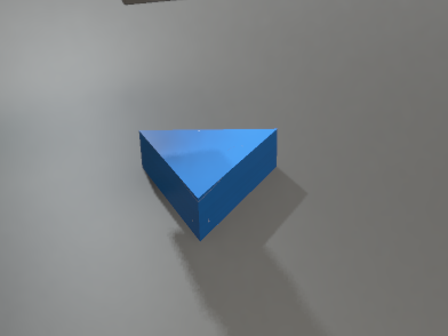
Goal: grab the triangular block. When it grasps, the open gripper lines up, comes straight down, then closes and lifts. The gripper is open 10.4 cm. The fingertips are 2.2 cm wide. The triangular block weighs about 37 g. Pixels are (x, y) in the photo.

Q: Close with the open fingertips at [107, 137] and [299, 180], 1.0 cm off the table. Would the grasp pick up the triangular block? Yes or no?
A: Yes
